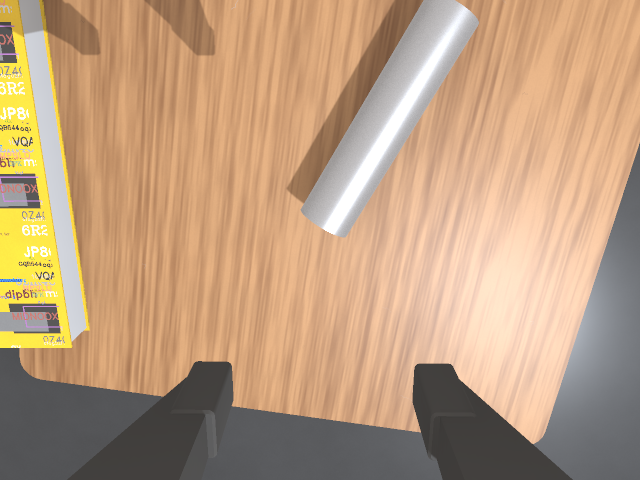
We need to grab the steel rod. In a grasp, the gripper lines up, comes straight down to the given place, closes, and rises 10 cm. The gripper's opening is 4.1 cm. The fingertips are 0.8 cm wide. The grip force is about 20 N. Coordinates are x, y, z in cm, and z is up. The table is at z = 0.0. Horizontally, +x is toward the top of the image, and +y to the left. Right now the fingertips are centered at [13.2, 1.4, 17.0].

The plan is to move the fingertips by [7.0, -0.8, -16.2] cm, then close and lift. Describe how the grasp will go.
A finger hits the steel rod on the way in.
